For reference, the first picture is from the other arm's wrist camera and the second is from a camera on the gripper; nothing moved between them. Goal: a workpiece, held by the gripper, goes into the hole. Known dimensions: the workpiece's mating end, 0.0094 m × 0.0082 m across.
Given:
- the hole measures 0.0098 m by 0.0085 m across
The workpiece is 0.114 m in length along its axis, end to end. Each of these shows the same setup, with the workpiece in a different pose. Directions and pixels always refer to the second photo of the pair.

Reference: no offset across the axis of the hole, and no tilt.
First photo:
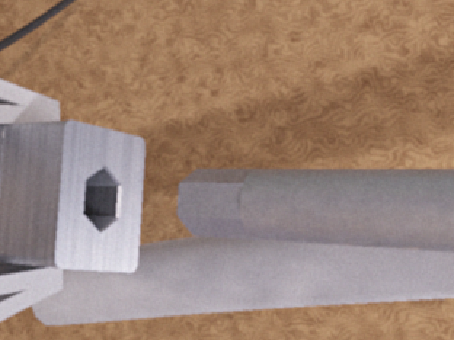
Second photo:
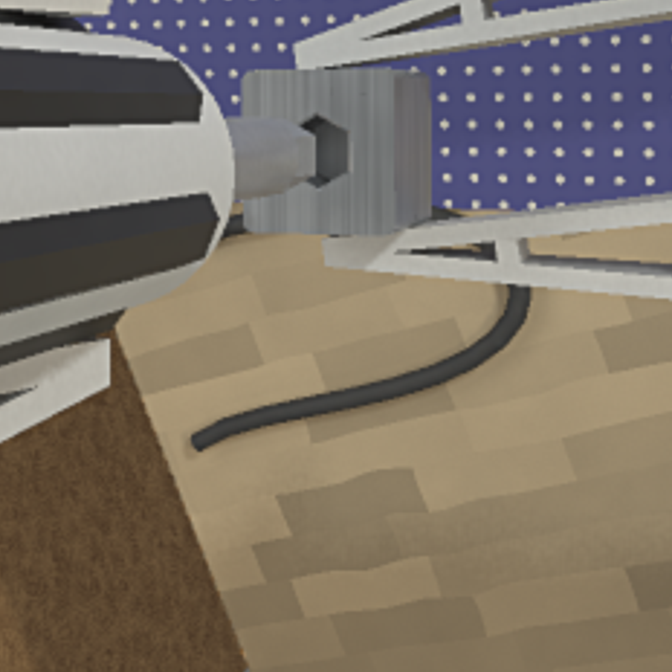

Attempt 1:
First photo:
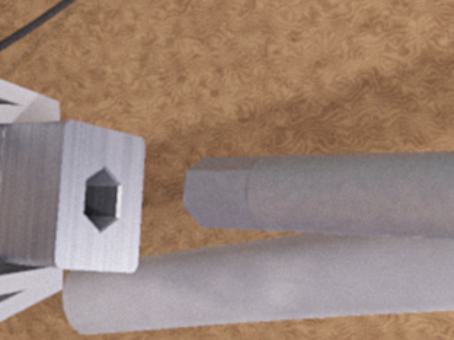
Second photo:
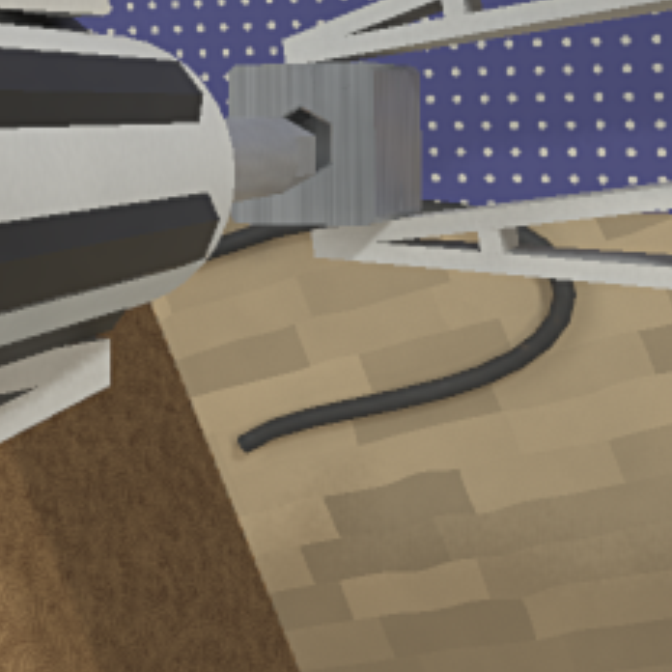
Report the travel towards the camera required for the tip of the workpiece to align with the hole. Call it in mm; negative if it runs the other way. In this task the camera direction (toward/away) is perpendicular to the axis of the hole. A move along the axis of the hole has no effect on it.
-4
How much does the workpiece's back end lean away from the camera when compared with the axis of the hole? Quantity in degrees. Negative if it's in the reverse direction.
-3
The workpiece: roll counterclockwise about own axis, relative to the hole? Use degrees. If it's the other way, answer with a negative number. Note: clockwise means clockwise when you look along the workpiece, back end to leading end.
0
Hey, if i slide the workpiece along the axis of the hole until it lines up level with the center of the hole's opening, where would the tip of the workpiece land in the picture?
(331, 151)
